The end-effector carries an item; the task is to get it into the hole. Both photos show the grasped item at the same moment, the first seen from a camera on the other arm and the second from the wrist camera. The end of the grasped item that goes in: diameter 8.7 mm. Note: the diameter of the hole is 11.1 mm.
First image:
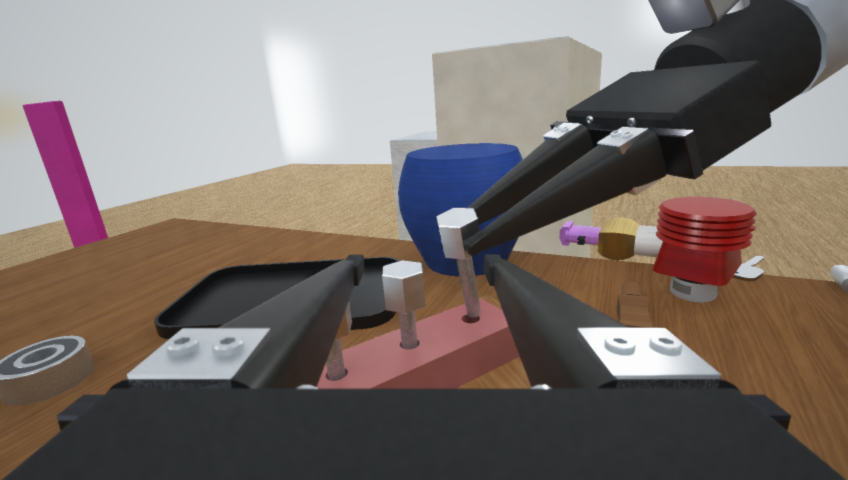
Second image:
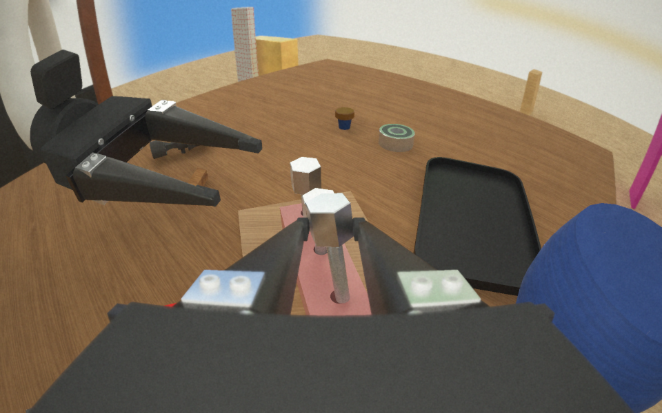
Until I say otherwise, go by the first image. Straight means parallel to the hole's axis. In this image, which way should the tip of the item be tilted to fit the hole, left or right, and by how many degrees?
Left, 6 degrees

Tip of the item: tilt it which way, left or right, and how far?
6° to the left

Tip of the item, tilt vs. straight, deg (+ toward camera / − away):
-11°

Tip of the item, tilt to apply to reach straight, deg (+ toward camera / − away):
11°

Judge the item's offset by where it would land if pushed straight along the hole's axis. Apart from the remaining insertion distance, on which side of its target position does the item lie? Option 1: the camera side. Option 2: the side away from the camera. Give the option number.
2

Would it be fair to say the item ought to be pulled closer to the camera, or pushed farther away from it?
pulled

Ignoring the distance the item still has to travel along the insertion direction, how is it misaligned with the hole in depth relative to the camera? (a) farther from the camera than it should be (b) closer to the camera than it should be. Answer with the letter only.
a

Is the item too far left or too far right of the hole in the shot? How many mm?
Right, 2.1 mm

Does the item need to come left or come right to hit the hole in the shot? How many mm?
Left, 2.1 mm
